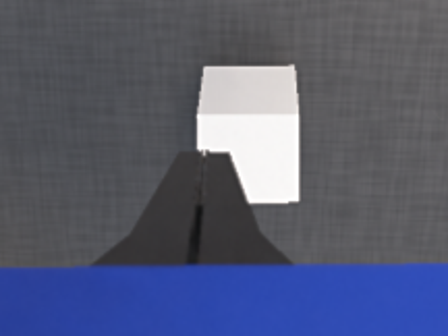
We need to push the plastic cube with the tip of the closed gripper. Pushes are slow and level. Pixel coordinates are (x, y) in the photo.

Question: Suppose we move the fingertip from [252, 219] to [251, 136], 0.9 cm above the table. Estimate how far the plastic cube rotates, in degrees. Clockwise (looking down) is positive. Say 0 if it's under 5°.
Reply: 0
